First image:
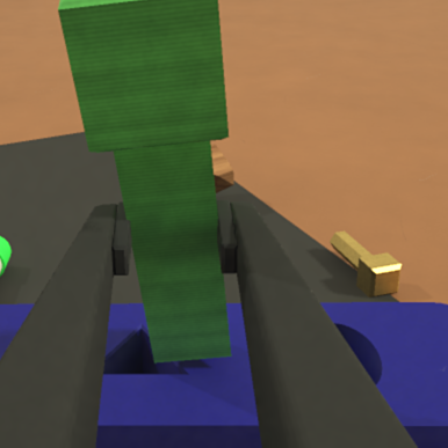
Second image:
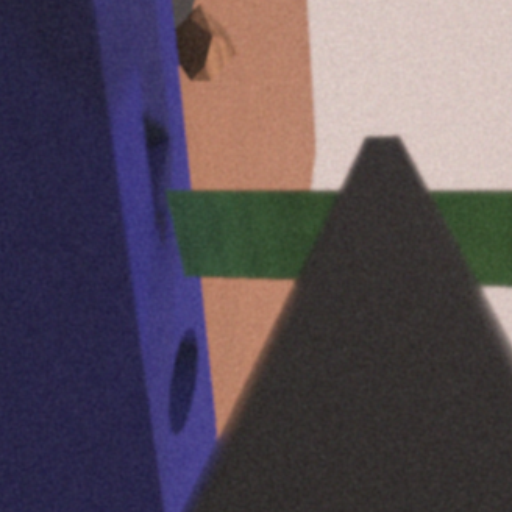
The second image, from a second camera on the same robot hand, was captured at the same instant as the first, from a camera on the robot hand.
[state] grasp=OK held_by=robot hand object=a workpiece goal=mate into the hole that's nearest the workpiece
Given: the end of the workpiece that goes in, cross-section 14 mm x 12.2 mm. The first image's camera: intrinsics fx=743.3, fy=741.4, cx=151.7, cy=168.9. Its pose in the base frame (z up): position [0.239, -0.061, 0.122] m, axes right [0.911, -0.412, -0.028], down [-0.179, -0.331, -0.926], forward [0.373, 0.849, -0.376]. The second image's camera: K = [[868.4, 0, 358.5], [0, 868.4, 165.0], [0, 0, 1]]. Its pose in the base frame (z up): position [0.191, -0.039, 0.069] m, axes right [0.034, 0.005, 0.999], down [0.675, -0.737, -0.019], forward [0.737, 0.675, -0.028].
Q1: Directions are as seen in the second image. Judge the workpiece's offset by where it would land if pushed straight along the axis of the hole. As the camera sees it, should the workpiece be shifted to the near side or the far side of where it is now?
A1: the near side

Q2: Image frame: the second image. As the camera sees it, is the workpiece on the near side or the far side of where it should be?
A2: the far side

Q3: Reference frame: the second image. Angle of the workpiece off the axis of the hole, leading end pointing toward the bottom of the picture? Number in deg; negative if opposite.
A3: -0.9

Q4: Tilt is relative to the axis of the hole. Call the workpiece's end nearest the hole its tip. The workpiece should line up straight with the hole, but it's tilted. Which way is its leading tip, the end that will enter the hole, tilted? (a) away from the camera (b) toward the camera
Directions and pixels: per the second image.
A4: a

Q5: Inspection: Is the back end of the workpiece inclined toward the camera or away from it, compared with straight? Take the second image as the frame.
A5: The back end is inclined 15.9° toward the camera.
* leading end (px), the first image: [191, 342]
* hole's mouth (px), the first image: [138, 356]
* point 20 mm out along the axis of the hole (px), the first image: [134, 263]
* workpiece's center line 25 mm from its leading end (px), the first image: [177, 243]
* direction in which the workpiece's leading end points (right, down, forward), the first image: [0.13, 0.79, 0.60]
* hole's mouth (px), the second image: [158, 158]
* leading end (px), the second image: [187, 222]
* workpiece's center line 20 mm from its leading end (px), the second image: [313, 223]
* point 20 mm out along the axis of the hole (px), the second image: [295, 155]
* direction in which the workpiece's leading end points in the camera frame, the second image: [-0.95, 0.01, 0.30]
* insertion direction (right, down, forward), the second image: [-1.00, 0.02, 0.03]
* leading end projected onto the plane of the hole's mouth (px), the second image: [165, 222]
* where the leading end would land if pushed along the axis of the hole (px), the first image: [192, 357]
